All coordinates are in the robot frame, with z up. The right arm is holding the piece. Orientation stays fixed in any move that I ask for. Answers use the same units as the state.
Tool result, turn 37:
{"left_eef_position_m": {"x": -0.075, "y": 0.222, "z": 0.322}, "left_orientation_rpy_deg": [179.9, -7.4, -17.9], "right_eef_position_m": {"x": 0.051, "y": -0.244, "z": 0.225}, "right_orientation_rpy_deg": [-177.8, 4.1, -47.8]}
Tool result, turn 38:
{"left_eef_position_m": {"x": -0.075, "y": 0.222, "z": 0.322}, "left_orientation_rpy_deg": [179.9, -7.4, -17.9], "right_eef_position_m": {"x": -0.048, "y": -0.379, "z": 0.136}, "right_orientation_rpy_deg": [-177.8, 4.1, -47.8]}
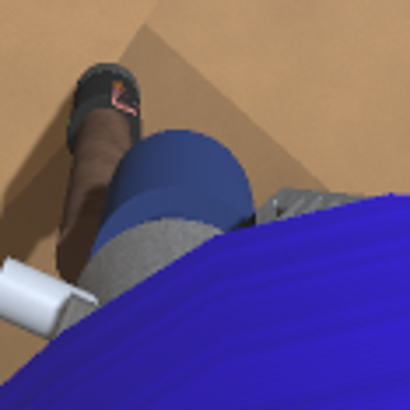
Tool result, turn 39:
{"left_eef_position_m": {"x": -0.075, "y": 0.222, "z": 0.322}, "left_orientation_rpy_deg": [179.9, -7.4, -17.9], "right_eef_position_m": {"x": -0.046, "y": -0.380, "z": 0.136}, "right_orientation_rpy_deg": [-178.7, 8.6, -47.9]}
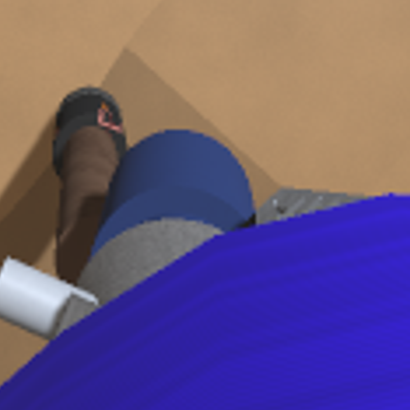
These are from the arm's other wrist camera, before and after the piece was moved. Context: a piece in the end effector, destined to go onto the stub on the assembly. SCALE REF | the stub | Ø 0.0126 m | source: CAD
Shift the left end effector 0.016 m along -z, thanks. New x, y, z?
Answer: {"x": -0.075, "y": 0.222, "z": 0.306}
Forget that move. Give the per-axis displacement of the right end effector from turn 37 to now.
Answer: {"x": -0.097, "y": -0.136, "z": -0.089}
